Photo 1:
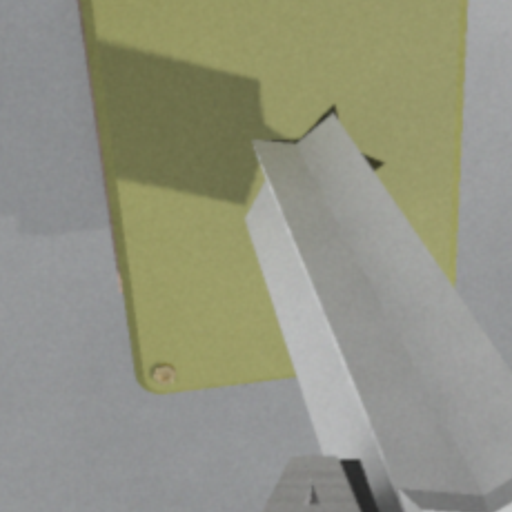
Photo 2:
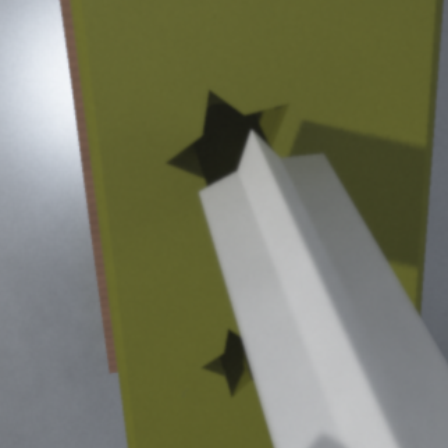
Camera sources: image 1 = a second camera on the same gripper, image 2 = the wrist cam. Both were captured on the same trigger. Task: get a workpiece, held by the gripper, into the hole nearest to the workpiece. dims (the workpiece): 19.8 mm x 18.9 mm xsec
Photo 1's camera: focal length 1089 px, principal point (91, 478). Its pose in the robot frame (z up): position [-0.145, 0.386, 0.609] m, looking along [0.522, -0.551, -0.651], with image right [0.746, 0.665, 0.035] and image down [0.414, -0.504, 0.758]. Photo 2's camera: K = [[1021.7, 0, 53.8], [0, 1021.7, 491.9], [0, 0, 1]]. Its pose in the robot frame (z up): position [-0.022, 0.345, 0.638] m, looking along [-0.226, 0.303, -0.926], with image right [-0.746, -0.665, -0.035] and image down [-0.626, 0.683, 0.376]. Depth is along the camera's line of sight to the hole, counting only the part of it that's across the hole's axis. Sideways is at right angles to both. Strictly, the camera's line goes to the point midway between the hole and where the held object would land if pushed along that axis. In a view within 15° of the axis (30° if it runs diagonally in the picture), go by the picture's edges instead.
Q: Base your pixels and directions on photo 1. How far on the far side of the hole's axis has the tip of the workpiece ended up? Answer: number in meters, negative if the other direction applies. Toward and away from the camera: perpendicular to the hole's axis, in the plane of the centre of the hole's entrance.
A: -0.0041
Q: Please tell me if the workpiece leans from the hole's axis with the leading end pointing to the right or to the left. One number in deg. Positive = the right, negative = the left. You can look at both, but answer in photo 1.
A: -0.7
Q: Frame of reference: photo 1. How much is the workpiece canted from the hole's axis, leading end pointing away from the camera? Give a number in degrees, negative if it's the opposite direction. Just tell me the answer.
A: 1.4
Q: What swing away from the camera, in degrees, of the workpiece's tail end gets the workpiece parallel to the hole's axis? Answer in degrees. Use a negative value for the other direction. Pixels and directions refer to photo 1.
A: 1.4
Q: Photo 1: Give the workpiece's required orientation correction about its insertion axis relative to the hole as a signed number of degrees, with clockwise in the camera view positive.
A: -8.5°
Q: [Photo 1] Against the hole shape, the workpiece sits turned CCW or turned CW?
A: CW
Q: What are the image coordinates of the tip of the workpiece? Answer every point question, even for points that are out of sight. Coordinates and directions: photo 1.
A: (302, 177)
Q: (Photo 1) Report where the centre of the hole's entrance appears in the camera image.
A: (314, 173)
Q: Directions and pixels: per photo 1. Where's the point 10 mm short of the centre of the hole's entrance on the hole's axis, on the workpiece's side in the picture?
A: (324, 195)
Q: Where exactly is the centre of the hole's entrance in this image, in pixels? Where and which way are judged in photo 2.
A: (234, 153)
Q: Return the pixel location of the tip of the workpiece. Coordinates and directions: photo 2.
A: (263, 189)
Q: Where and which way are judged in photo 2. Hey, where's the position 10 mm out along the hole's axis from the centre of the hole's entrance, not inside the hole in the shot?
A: (243, 174)
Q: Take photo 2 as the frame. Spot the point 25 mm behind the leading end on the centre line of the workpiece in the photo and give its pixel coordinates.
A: (292, 257)
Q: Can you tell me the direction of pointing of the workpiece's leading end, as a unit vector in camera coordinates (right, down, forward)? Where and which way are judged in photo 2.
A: [0.00, -0.62, 0.79]
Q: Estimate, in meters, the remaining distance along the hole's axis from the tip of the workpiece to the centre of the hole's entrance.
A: 0.0096 m
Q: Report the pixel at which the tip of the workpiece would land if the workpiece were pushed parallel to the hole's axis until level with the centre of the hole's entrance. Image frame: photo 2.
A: (253, 168)
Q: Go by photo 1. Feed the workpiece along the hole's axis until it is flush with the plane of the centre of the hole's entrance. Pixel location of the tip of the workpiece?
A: (293, 157)
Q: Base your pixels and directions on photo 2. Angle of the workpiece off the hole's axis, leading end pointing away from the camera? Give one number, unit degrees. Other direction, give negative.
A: -1.4
